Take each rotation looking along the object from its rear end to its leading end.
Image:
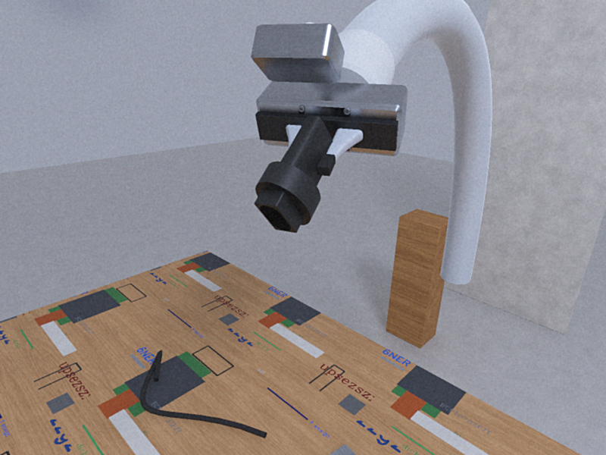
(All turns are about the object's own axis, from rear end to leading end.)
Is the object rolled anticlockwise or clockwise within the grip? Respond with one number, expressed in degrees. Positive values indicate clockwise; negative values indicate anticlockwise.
+16
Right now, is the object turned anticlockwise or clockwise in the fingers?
clockwise
